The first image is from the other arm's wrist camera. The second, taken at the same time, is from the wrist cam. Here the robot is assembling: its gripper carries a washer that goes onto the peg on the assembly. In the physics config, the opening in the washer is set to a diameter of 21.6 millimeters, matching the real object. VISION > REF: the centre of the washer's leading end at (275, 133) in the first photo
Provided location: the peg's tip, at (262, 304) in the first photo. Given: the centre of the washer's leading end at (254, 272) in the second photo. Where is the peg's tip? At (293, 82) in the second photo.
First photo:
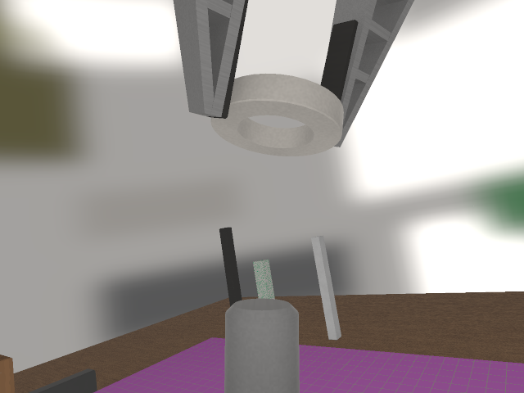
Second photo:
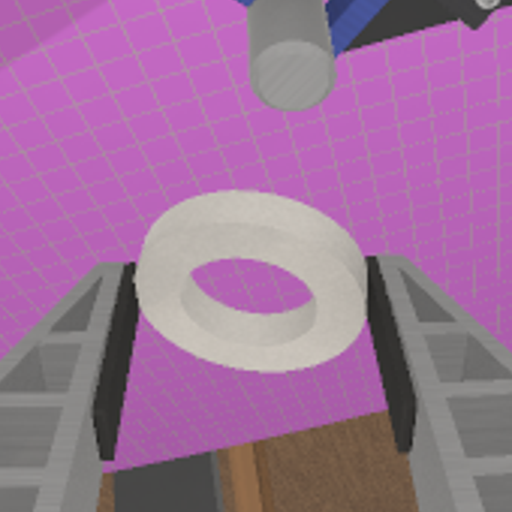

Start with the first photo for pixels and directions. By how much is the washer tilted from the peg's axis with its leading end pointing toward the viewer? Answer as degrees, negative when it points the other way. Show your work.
Leading end at (275, 133)
10 mm back along its center line: (279, 101)
If it were straight, that would be at (275, 99)
The difference has a component of 1.6 px away from the viewer
At about 1.42 px/mm, that's 1.6 / 1.42 = 1.1 mm
Its rear end leans asin(1.1 / 10) = 6° that way, so its leading end points toward the viewer
Answer: 6

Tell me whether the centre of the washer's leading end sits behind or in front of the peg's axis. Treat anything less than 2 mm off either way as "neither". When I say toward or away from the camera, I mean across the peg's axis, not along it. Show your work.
The first photo: leading end at (275, 133), peg at (262, 304)
The second photo: leading end at (254, 272), peg at (293, 82)
Let g be the gap along the axis, d the offset away from the first photo's camera, and s the offset to the right in the first photo
s ≈ 3.5 mm
In the first photo it looks 45.3 mm out along the axis: 0.98 g + 0.2 d = 45.3
In the second photo it looks -9.1 mm across the axis (right is positive): -0.71 d - 0.7 s = -9.1
Solving: g = 44.3 mm, d = 9.4 mm
Answer: behind

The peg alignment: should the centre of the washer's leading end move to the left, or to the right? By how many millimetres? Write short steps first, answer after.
Leading end at (275, 133), peg at (262, 304)
Gap along the axis ≈ 44.3 mm
Pushed straight on, it lands at (276, 296)
Its miss has a component of 14.1 px to the right
Scale that way ≈ 4.0 px/mm
Offset = 14.1 / 4.0 = 3.5 mm
Answer: left, 3.5 mm

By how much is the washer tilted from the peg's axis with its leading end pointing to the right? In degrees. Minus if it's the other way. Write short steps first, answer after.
Leading end at (275, 133)
10 mm back along its center line: (279, 101)
If it were straight, that would be at (275, 99)
The difference has a component of 4.3 px to the right
At about 3.52 px/mm, that's 4.3 / 3.52 = 1.2 mm
Its rear end leans asin(1.2 / 10) = 7° that way, so its leading end points to the left
Answer: -7
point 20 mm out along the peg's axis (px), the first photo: (262, 219)
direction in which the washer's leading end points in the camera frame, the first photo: [-0.12, 0.97, -0.22]
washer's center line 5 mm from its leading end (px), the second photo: (249, 296)
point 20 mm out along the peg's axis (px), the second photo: (300, 148)
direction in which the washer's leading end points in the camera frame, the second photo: [0.16, -0.76, 0.63]
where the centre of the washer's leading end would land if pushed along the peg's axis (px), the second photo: (249, 103)

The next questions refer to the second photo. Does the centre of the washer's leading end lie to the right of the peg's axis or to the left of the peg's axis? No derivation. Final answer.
left

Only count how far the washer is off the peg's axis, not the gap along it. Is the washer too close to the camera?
No.

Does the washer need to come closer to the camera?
Yes.
